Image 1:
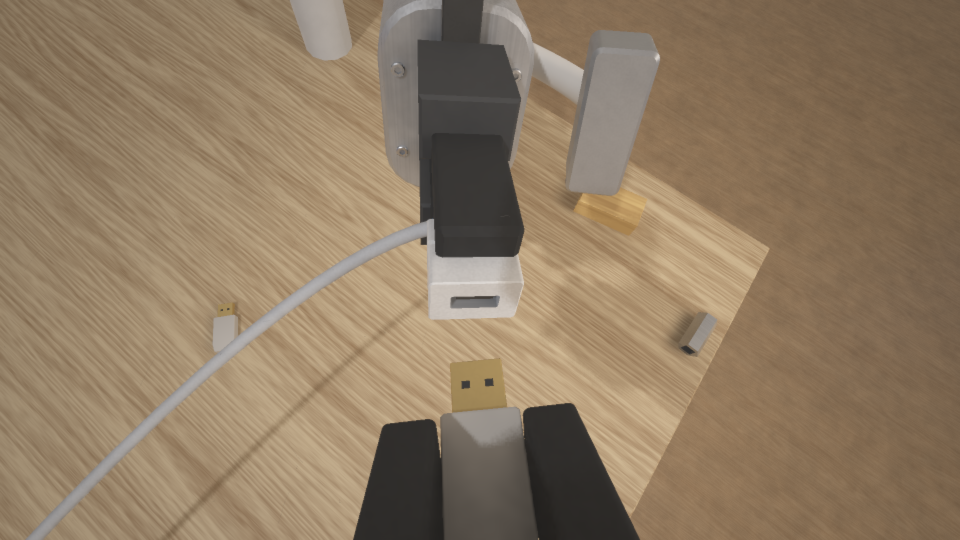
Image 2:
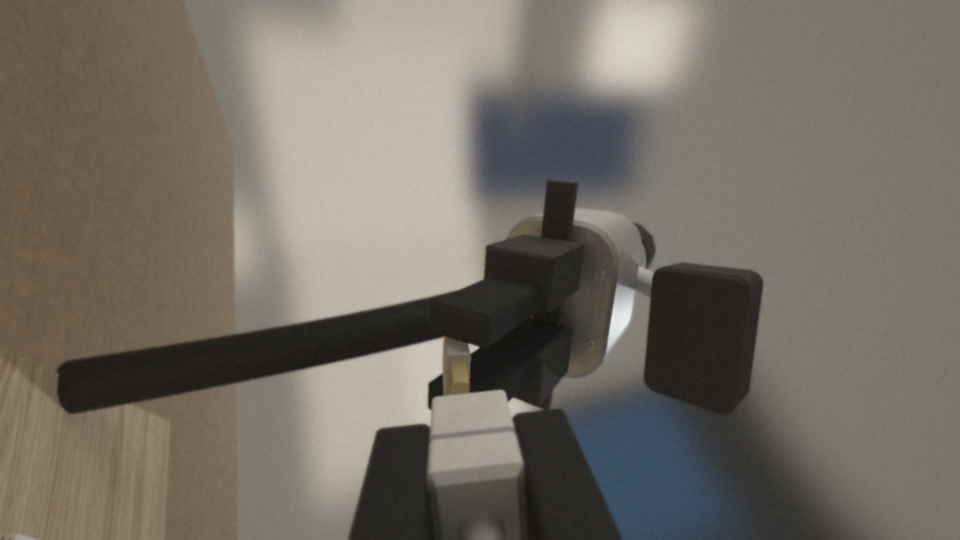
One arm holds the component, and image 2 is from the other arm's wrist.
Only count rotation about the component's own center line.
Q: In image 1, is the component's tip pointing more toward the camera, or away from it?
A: Away
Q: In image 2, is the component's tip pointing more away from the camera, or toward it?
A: Toward
